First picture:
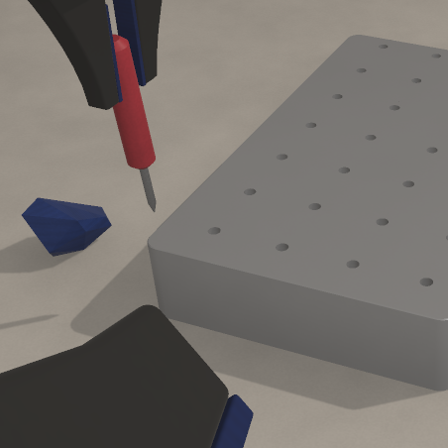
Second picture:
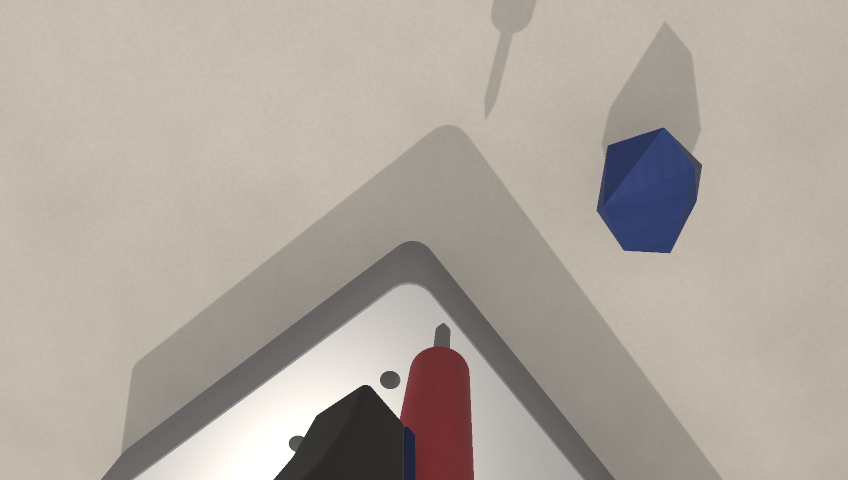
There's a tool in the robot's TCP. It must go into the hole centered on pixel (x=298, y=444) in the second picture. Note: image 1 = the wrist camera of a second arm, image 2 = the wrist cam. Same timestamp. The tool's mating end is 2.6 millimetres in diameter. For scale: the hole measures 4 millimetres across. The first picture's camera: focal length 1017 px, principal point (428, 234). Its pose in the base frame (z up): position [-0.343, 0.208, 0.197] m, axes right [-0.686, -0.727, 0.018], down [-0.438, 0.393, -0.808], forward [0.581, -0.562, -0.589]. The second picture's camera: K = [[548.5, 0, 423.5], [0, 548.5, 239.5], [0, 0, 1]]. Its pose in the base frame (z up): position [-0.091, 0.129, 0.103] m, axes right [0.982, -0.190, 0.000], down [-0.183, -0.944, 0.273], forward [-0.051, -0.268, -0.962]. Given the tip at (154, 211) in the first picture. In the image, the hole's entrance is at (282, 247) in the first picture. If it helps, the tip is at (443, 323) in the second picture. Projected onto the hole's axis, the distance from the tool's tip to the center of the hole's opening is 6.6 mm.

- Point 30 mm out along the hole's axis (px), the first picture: (275, 165)
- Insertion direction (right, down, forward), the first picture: [-0.02, 0.81, 0.59]
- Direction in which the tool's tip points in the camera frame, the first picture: [0.01, 0.75, 0.66]
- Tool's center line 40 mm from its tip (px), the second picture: (432, 455)
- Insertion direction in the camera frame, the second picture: [0.00, -0.27, 0.96]
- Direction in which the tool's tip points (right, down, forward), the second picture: [0.06, -0.20, 0.98]
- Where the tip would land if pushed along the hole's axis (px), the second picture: (442, 309)
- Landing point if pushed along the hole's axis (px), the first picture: (157, 229)
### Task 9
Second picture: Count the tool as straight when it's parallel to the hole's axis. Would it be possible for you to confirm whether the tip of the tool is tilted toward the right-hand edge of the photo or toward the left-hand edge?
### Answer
It is tilted toward the right-hand edge.
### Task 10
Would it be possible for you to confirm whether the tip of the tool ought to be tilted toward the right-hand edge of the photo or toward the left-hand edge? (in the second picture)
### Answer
It ought to be tilted toward the left-hand edge.
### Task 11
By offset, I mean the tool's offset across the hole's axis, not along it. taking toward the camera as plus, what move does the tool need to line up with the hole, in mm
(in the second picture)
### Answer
-35 mm
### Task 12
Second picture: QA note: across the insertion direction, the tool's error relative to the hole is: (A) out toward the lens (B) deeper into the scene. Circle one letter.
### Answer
A
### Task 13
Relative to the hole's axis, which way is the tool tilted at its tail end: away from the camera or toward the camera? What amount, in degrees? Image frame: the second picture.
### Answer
Toward, 4°
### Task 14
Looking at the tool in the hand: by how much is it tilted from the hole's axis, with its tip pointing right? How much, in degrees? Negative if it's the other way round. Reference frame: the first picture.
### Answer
+3
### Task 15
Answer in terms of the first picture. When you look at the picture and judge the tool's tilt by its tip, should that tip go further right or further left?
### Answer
The tip should go further left.
